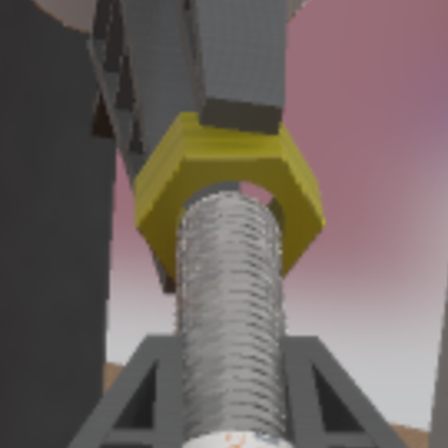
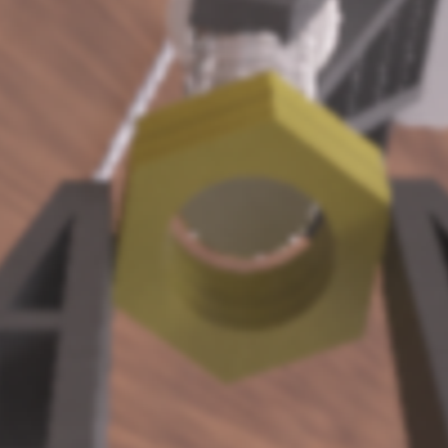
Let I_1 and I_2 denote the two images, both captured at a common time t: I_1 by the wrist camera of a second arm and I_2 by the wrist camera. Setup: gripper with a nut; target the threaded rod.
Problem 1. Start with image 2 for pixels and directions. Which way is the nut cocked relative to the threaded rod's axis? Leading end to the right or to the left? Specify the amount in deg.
Left, 3°

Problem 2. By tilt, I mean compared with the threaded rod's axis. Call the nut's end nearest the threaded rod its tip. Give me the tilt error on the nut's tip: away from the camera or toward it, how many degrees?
Toward the camera, 3°

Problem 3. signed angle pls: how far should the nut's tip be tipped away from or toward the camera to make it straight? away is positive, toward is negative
+3°

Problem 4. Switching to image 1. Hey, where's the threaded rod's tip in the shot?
(227, 234)

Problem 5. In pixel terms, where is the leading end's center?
(230, 227)

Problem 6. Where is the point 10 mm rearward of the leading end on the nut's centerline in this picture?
(225, 181)

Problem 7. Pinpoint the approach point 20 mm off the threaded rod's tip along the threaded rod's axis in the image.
(225, 152)

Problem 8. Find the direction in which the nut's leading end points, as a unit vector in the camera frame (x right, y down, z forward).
[0.04, 0.62, -0.79]

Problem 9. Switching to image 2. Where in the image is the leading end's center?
(245, 197)

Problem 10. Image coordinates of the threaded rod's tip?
(245, 193)

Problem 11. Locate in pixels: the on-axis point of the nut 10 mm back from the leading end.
(249, 254)

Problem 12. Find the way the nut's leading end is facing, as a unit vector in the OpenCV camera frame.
[0.00, -0.40, 0.92]

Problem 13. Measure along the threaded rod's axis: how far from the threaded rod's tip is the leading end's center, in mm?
1.7 mm

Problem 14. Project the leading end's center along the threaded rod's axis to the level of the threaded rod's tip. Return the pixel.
(245, 189)

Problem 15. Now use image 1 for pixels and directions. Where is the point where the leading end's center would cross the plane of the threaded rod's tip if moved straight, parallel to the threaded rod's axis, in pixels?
(231, 235)
